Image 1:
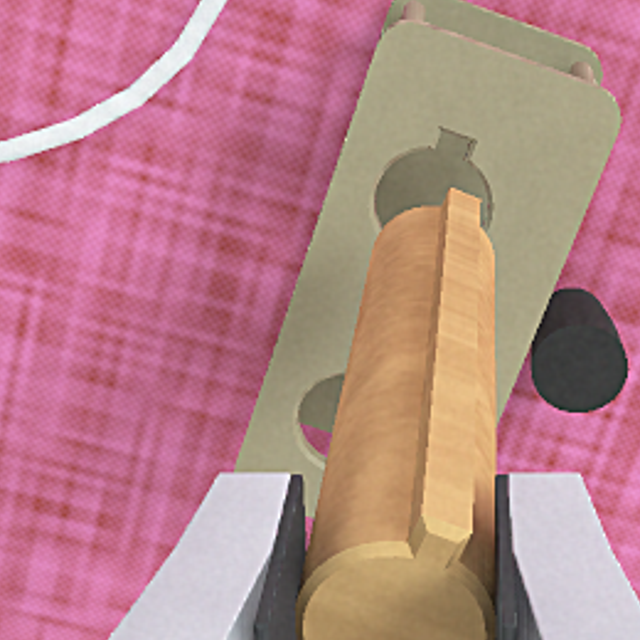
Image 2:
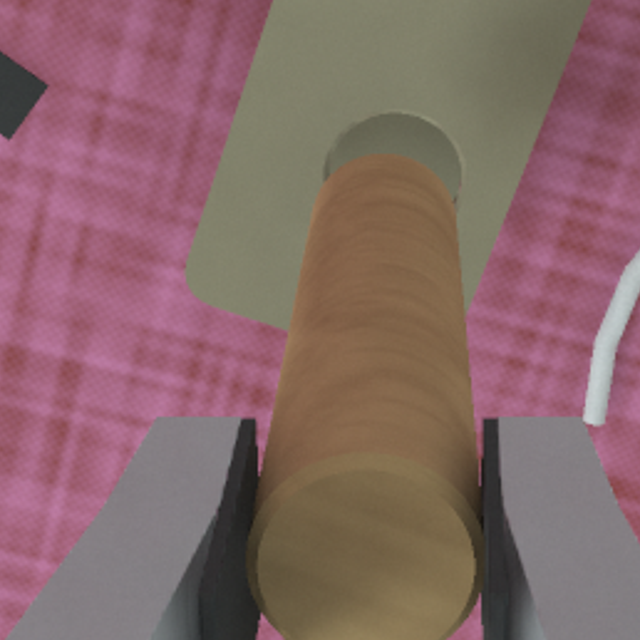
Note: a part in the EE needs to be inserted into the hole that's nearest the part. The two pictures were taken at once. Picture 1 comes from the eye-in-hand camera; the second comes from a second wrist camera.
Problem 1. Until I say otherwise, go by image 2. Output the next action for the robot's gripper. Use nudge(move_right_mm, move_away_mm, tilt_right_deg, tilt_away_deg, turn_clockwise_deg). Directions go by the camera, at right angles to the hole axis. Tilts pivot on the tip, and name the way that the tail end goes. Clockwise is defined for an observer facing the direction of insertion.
nudge(1.4, 1.8, -1, 2, -3)
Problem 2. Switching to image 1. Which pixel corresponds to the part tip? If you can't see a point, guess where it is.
[433, 261]
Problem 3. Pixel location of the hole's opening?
[430, 206]
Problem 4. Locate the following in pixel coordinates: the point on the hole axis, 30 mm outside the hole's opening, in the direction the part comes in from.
[426, 258]
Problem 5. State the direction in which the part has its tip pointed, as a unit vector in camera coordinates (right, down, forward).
[0.02, -0.40, 0.92]
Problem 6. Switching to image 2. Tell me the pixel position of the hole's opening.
[395, 178]
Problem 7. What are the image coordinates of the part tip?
[384, 220]
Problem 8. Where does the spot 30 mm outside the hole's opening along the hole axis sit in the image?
[391, 238]
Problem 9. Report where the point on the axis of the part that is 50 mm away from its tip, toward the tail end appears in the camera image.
[377, 338]
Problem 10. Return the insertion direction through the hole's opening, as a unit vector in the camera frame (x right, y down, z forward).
[-0.01, -0.33, 0.94]
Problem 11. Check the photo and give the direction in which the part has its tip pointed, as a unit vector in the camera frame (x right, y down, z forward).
[-0.02, -0.29, 0.96]
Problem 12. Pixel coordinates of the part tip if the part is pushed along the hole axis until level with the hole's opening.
[388, 168]
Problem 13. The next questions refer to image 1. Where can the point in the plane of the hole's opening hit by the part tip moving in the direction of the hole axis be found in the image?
[436, 215]
